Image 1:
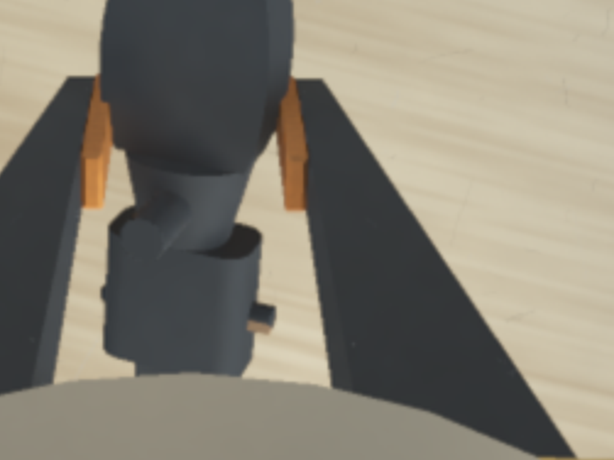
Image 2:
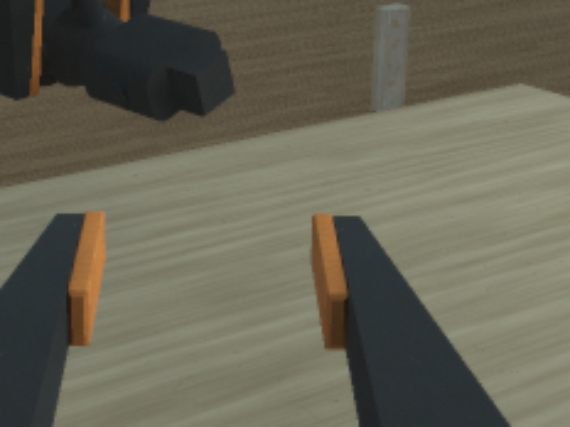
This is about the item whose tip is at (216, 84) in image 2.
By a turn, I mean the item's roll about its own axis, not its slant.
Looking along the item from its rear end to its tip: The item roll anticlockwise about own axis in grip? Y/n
No
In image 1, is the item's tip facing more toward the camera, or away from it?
Away
